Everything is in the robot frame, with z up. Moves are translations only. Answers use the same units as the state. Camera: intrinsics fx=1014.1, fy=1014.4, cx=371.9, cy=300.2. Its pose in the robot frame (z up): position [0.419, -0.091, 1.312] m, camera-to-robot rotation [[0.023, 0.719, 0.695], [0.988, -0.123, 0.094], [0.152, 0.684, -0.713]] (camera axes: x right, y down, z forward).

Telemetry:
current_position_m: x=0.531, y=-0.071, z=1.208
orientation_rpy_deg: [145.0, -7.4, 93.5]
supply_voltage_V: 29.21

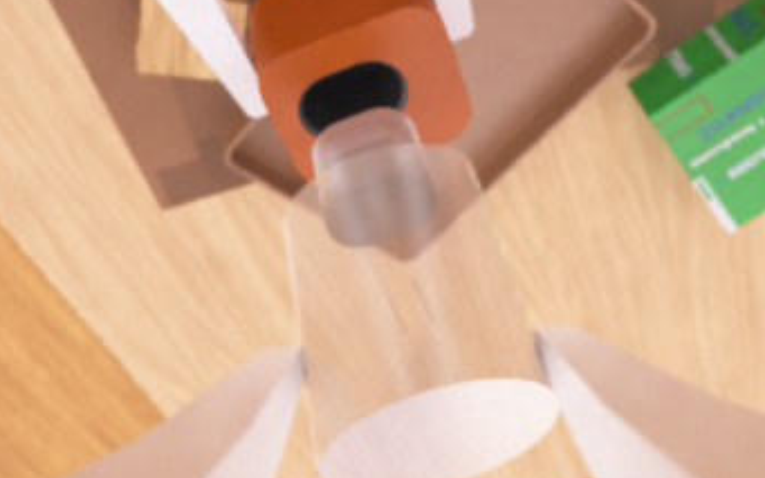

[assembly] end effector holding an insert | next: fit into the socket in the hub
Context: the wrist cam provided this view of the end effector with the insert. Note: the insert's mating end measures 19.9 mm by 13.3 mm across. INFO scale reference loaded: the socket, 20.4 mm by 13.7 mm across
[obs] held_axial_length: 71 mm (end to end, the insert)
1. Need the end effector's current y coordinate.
-0.071

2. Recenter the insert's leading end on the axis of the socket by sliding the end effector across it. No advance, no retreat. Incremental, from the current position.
x=0.000, y=0.000, z=0.000
